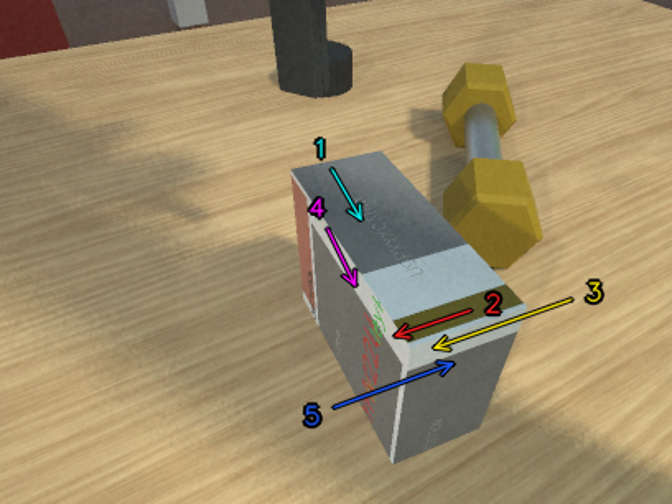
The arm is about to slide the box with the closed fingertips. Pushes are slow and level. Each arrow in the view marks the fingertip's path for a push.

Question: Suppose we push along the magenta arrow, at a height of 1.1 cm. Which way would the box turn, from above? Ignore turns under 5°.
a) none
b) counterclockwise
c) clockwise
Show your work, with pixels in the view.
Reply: The push goes from (327, 228) to (354, 284).
In the view, it goes mostly down.
The center of mass is at (386, 301). Projected to the push's height, it's at (383, 341).
The push's line passes through the center of mass.
Pushing down, through the center of mass, slides it with almost no turn.
Answer: a
